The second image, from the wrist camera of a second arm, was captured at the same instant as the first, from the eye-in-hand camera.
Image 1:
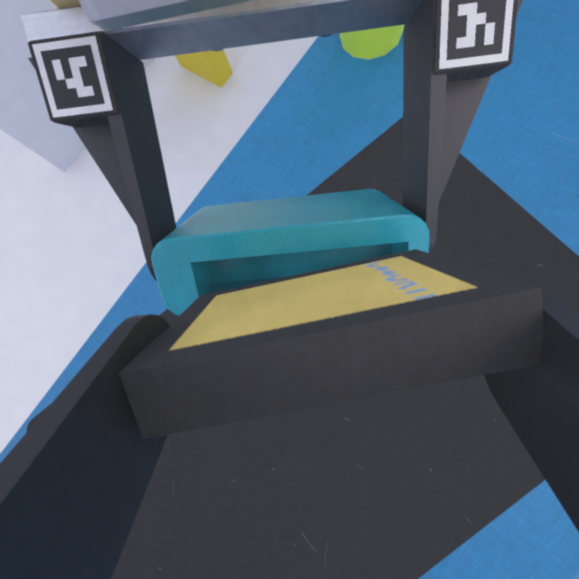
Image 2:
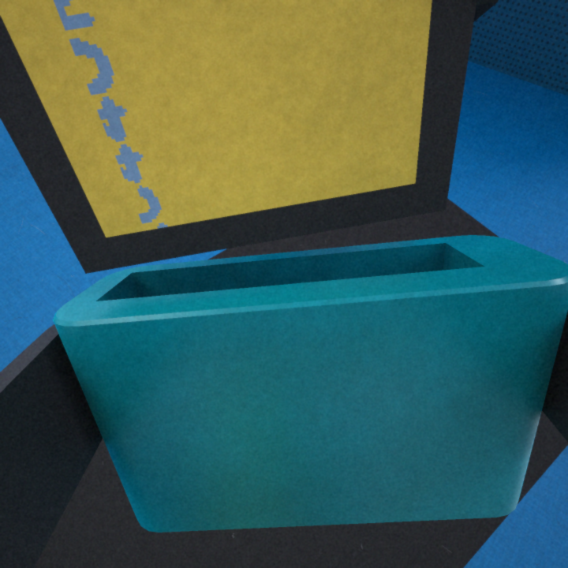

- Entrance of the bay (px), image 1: (299, 274)
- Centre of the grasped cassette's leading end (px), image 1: (310, 292)
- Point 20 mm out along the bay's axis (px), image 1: (301, 309)
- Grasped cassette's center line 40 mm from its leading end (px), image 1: (326, 358)
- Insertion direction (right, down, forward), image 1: [0.02, -0.43, 0.90]
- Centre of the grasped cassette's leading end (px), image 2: (265, 228)
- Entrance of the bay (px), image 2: (283, 270)
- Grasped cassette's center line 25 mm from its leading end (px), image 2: (231, 39)
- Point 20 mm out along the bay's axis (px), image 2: (269, 137)
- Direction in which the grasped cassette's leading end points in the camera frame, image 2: [0.14, 0.82, 0.56]
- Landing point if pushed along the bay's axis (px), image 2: (269, 266)
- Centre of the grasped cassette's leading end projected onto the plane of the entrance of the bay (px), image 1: (309, 281)

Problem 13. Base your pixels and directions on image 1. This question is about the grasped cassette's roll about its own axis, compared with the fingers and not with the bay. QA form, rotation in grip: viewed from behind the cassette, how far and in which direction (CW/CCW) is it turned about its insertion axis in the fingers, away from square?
6° CCW

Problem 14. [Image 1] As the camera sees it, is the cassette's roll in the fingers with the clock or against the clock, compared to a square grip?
against the clock

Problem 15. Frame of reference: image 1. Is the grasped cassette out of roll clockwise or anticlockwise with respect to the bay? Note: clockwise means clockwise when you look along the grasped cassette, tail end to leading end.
Anticlockwise

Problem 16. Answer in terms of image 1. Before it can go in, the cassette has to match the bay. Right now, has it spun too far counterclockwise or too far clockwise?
counterclockwise

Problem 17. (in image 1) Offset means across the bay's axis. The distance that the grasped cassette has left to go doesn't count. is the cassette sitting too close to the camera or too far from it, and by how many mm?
too far from the camera, 2 mm

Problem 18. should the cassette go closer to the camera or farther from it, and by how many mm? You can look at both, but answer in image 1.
closer to the camera, 2 mm

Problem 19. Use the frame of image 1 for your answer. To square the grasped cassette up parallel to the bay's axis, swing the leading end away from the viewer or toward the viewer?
Toward

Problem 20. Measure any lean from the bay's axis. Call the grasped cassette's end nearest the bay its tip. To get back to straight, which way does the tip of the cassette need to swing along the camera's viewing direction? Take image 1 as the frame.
Toward the camera
